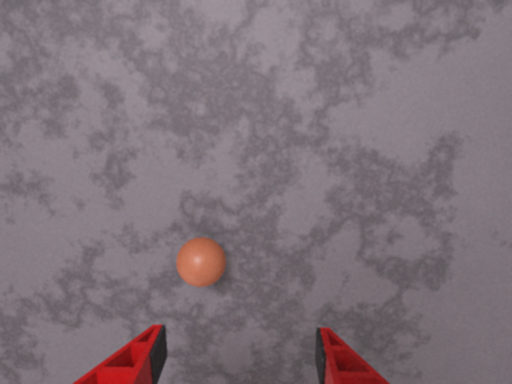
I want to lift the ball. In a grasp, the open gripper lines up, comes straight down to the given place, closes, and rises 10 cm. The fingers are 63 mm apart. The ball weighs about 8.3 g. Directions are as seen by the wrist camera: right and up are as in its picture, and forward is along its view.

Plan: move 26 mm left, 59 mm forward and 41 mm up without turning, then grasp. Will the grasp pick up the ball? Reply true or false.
false
